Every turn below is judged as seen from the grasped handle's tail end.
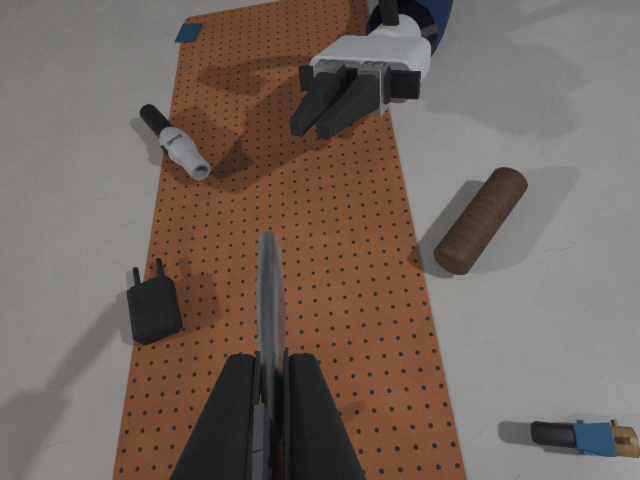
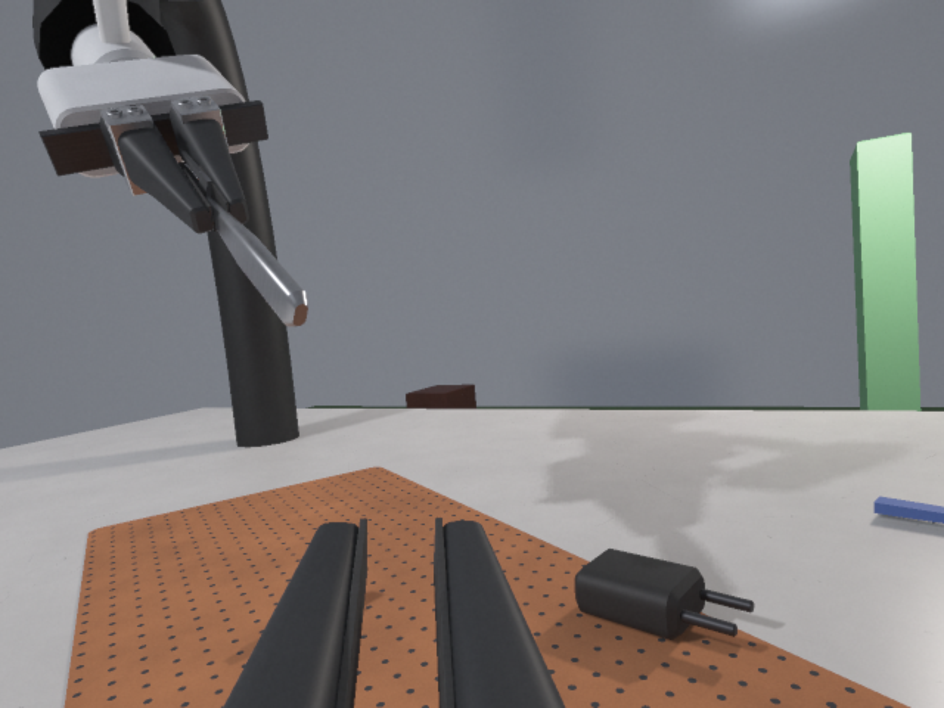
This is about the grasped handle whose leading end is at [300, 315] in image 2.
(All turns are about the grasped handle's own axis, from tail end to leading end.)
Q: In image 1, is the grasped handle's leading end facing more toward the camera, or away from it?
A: Away
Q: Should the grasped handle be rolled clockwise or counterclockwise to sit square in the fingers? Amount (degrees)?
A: Clockwise, 18°
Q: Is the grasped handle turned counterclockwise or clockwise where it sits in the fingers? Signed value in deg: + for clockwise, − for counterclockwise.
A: -18
